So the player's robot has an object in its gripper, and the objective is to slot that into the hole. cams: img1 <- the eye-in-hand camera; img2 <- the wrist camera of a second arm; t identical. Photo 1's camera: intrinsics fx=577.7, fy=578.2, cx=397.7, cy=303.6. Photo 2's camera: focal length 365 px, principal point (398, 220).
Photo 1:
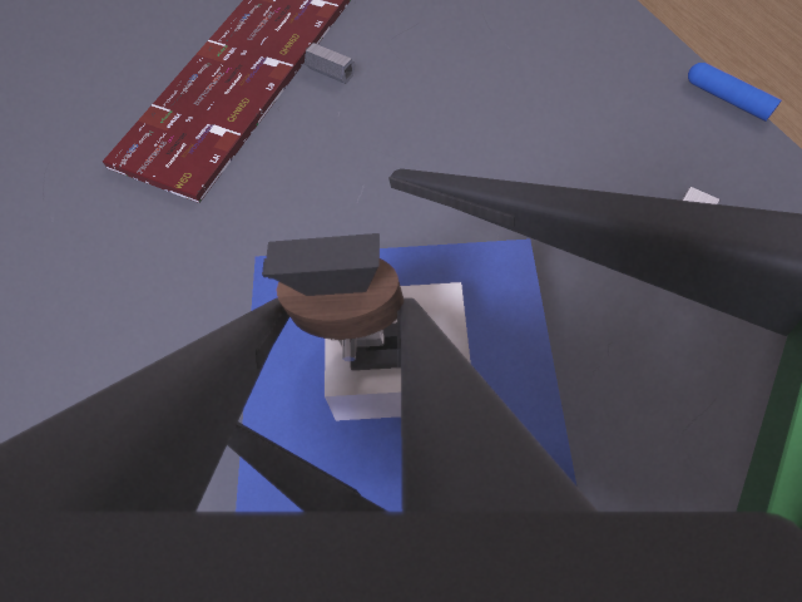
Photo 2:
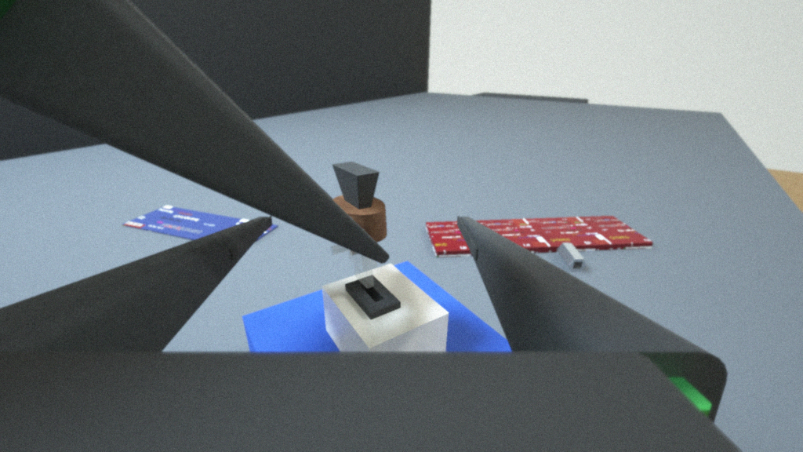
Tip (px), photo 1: (363, 342)
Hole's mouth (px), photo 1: (388, 342)
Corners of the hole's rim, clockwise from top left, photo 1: (365, 337), (410, 335), (411, 348), (365, 350)
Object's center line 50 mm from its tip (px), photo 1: (324, 258)
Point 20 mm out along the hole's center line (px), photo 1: (384, 314)
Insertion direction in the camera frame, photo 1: [0.04, 0.46, 0.88]
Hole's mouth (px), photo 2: (371, 291)
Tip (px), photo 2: (364, 281)
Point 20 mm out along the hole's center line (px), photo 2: (370, 251)
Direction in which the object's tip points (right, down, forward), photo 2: [0.05, 0.94, 0.34]
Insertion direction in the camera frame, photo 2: [0.00, 0.91, 0.42]
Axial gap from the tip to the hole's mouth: 0.0008 m
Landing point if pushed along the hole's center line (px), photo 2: (364, 282)
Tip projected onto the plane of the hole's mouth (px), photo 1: (363, 343)

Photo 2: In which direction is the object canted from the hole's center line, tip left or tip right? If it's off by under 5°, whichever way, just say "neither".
neither

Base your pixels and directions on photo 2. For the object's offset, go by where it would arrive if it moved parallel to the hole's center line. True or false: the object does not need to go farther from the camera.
True

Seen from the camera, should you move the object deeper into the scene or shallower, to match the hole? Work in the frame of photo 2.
Shallower

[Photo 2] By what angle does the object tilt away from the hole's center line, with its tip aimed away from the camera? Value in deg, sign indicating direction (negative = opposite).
-5

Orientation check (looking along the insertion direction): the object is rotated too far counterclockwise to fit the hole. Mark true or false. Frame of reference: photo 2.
False

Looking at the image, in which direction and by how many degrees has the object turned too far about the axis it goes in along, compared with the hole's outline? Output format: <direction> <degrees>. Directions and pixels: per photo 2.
clockwise 3

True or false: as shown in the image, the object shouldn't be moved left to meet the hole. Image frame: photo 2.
True

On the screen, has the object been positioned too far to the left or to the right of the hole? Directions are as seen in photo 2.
It has been positioned too far to the left.

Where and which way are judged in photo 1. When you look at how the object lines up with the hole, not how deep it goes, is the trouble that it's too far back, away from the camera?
Yes

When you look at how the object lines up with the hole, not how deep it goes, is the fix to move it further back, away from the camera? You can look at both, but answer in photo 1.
No

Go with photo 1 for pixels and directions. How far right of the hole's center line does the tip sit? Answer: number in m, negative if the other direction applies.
-0.0076

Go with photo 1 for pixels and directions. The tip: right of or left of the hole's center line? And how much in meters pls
Left, 0.0076 m
